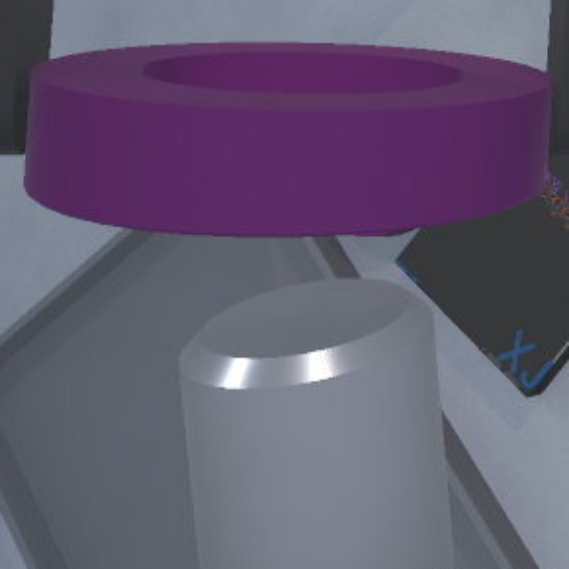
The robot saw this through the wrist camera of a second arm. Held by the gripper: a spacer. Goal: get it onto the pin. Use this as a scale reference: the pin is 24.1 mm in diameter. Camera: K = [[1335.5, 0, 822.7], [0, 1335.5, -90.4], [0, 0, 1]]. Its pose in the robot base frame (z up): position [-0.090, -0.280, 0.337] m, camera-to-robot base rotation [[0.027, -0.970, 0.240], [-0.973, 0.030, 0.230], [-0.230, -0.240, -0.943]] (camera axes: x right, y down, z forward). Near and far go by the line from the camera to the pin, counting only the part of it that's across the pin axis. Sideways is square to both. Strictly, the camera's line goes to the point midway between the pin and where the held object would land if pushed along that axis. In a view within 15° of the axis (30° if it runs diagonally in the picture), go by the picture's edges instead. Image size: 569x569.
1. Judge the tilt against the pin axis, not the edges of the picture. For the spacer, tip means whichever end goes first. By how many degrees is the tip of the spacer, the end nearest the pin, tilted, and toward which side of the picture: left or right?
9° to the left
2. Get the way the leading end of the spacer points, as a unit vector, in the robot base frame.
[-0.97, 0.10, -0.22]
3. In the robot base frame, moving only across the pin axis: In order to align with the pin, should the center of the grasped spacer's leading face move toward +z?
No
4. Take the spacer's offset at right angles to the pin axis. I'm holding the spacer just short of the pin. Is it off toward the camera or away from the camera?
It's off toward the camera.
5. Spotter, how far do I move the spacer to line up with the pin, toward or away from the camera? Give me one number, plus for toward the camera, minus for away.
-16.6 mm
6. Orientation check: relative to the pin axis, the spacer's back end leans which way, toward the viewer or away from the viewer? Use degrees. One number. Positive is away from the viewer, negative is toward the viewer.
2
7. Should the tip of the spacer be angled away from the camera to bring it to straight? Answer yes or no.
yes
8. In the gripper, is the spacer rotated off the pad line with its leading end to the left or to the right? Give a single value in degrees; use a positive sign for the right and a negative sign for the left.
0
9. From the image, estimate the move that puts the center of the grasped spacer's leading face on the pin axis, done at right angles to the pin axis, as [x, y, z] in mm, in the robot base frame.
[4.5, 10.2, -12.3]
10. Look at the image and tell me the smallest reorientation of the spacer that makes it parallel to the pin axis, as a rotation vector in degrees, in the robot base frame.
[-2, -7, 5]
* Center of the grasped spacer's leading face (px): x=301, y=177
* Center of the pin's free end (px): x=307, y=315
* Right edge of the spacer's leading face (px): x=541, y=174
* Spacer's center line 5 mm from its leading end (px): x=305, y=121
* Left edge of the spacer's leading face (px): x=27, y=181
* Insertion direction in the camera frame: [0.05, 0.99, 0.10]
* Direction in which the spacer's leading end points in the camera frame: [-0.07, 1.00, 0.00]
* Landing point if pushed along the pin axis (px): x=320, y=378
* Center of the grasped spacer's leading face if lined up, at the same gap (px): x=290, y=136
